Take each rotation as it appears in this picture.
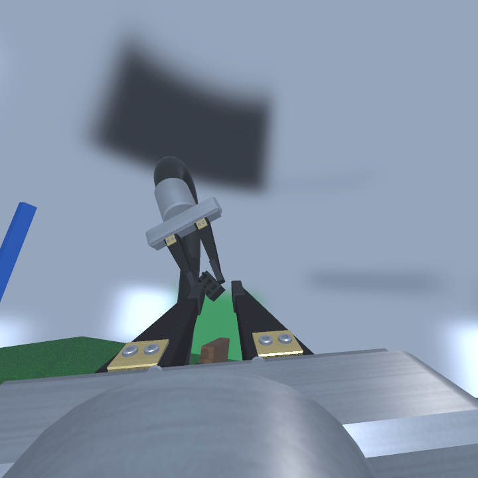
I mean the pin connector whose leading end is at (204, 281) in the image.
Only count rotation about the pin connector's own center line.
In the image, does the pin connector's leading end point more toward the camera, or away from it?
toward
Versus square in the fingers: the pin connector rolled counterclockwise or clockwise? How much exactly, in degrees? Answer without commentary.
counterclockwise, 18°
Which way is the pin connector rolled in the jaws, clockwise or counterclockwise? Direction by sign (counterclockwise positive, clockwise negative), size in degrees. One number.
18
